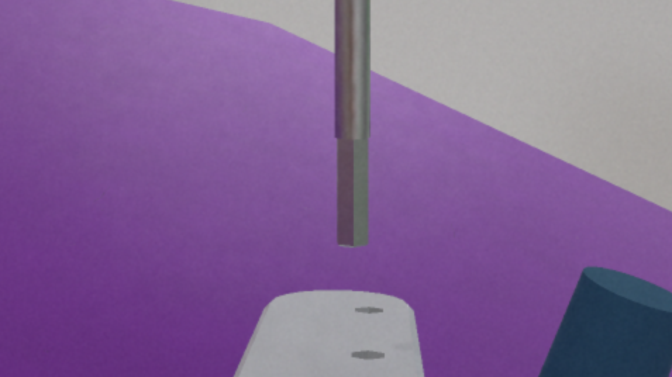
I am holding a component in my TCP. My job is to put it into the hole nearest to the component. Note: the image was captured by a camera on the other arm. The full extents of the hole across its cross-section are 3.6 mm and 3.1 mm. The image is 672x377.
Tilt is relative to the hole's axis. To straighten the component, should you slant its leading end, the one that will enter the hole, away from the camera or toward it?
toward

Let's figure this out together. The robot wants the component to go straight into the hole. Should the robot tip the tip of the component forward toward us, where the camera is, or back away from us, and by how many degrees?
Forward toward us, 5 degrees.

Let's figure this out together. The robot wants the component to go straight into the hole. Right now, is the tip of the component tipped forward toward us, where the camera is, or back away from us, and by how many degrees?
Back away from us, 5 degrees.

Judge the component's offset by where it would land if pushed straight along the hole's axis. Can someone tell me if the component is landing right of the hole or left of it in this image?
It's landing left of it.
